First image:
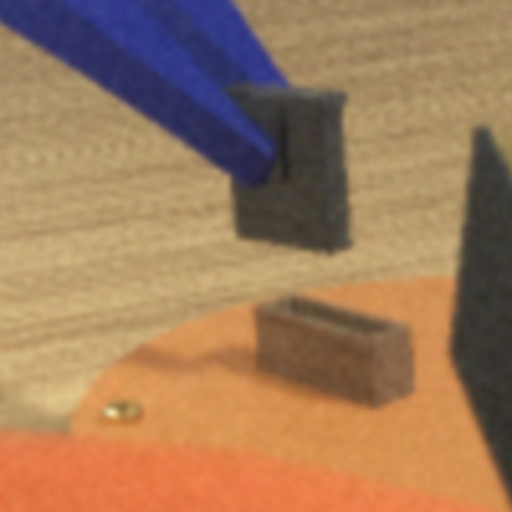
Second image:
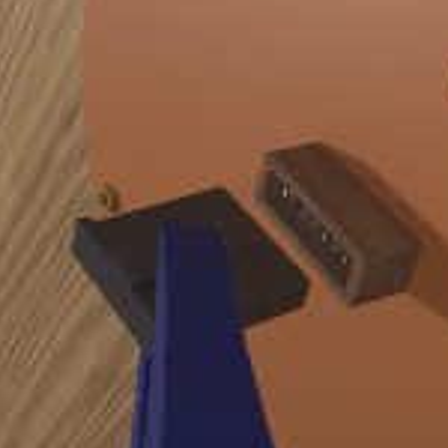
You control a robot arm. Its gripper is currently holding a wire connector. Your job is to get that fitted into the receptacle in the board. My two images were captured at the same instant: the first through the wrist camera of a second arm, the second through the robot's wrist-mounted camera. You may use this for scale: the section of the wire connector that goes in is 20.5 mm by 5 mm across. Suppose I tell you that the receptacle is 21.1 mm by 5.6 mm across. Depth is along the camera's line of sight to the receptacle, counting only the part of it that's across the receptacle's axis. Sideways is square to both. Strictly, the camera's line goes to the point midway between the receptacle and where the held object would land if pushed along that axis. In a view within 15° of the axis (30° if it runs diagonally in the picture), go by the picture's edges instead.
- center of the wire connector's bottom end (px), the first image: (292, 243)
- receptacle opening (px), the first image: (331, 316)
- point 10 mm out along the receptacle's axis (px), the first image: (329, 253)
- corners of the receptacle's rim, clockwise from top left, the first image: (269, 305), (294, 297), (396, 326), (371, 336)
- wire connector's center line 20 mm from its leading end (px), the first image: (282, 114)
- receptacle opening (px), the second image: (305, 227)
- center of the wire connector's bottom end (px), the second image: (262, 243)
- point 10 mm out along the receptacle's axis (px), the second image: (250, 241)
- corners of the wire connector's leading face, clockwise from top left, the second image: (223, 183), (313, 280), (304, 308), (216, 211)
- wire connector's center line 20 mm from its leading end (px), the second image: (140, 283)
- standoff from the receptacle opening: 11.7 mm
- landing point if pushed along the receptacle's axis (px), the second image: (328, 226)
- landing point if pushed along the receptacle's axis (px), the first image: (295, 316)
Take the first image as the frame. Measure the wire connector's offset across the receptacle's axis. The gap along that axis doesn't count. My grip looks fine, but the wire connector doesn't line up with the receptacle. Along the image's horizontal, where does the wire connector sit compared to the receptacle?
To the left of it.
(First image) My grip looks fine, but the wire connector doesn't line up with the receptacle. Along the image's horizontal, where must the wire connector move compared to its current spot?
To the right of it.
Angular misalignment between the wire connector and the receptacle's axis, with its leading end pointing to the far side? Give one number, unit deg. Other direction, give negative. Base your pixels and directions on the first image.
-3
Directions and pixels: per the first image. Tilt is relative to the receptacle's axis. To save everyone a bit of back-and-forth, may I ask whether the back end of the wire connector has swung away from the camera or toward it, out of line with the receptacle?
Away
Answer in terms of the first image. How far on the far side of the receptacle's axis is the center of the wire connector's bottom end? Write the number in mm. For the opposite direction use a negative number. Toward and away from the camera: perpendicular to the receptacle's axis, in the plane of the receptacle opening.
0.3
